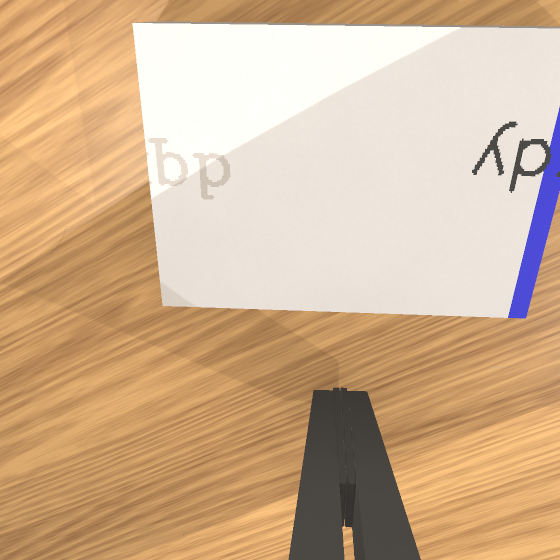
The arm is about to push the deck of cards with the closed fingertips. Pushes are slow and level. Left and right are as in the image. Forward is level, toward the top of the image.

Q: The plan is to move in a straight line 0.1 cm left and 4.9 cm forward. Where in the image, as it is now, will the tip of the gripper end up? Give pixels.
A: (343, 244)

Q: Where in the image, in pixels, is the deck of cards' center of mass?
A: (348, 175)

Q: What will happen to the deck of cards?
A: It slides along with almost no turn.

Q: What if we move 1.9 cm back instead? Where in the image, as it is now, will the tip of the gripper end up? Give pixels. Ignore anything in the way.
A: (335, 459)
